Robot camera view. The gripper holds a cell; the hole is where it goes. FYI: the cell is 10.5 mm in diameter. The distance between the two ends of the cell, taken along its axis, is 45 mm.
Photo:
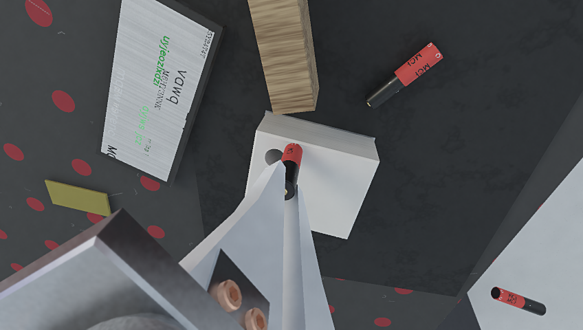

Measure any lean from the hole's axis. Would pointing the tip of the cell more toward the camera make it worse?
No

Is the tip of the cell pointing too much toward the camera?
No

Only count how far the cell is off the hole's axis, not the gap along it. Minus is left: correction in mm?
-9 mm

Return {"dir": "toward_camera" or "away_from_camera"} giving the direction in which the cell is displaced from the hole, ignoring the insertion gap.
{"dir": "toward_camera"}
